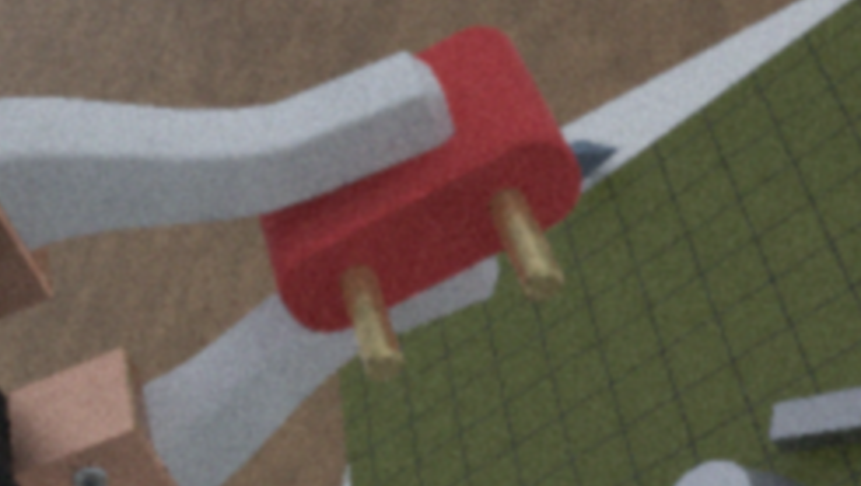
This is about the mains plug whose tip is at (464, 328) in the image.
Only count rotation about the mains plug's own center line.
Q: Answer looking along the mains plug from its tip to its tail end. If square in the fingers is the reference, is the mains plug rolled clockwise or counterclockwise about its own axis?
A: Counterclockwise

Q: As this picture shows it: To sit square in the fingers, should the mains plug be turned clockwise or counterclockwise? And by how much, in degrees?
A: Clockwise, 8°

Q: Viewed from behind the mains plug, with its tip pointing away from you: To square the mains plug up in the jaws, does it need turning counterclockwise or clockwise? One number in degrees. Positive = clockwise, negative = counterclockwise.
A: -8

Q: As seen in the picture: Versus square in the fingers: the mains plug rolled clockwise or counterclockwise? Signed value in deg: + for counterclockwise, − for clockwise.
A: 8
